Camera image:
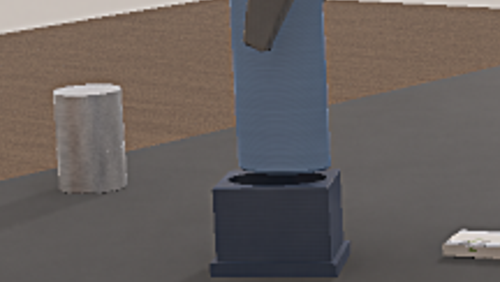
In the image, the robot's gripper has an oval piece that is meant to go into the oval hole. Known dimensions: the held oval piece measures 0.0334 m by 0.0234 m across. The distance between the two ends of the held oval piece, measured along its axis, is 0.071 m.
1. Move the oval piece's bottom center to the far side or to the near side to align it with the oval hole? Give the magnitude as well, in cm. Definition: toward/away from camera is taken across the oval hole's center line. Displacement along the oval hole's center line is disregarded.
Unclear from this view: somewhere between 1.00 cm to the near side and 0.70 cm to the far side. I'd look again from closer, or from another side.
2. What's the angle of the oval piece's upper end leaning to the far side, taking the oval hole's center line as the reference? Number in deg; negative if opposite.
2
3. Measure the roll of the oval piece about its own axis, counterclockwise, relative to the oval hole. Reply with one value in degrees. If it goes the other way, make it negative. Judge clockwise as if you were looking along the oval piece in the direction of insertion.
-14
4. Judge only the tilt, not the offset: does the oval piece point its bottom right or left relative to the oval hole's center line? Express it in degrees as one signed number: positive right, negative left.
0
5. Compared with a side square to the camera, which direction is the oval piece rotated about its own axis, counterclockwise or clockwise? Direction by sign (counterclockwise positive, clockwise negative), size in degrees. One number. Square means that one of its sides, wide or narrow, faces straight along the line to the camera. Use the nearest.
-24
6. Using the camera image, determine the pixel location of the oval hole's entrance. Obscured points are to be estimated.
(276, 178)
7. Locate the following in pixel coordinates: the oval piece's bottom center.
(284, 168)
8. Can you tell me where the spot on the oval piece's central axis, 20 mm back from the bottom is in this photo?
(281, 111)
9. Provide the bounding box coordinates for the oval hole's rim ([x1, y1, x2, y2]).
[227, 171, 326, 185]
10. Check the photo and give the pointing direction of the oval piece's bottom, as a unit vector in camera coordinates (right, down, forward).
[0.06, 0.99, 0.11]
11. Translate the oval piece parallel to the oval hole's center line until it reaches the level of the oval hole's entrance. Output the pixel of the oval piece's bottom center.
(284, 175)
